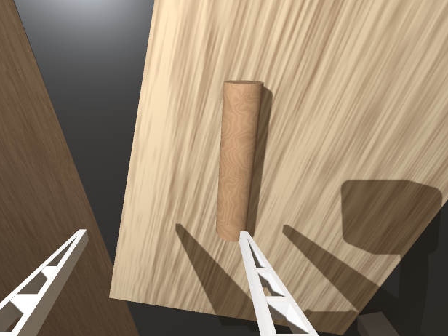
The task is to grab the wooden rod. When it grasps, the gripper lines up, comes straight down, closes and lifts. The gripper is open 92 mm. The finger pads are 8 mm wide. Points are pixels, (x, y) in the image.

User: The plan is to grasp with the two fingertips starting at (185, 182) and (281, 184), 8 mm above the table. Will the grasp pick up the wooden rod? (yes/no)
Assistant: yes
